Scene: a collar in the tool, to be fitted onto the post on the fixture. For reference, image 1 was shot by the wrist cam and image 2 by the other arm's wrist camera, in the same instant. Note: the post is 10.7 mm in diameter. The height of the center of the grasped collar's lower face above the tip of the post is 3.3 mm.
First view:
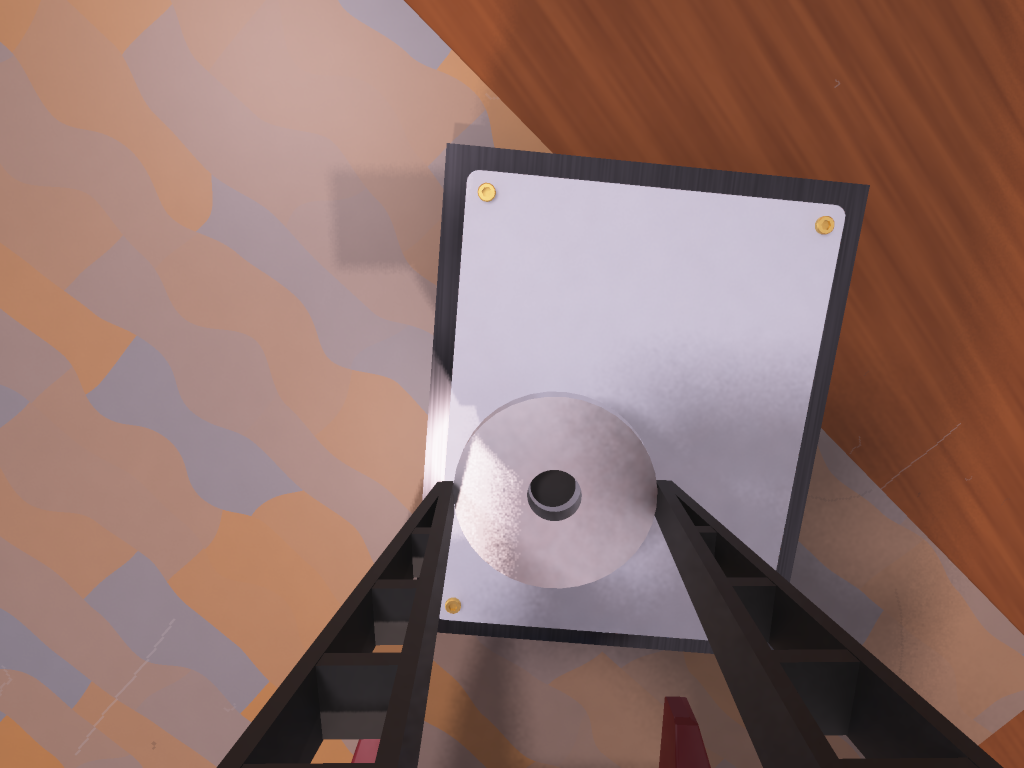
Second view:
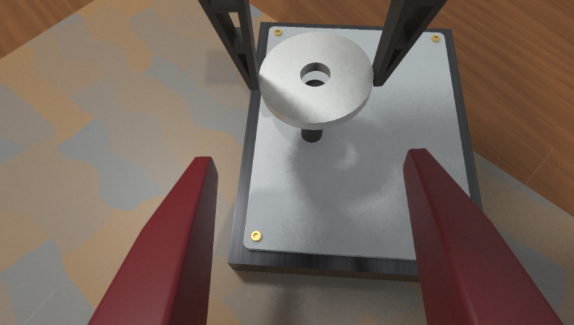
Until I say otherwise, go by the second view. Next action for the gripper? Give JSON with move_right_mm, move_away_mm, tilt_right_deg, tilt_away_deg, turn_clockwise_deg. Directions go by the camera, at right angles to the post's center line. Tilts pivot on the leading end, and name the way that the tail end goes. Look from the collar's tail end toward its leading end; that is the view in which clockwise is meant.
{"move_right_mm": 0.1, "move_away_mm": -0.9, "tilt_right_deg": 4, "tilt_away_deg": 0, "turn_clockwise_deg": 0}
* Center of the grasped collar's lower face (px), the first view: (554, 487)
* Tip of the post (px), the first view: (553, 485)
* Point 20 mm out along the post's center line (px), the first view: (559, 520)
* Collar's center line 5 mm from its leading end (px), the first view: (554, 495)
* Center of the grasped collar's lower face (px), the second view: (315, 82)
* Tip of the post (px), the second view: (315, 89)
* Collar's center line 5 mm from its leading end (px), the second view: (315, 74)
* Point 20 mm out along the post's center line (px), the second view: (317, 55)
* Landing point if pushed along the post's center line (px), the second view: (315, 87)
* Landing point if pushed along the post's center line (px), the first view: (553, 481)
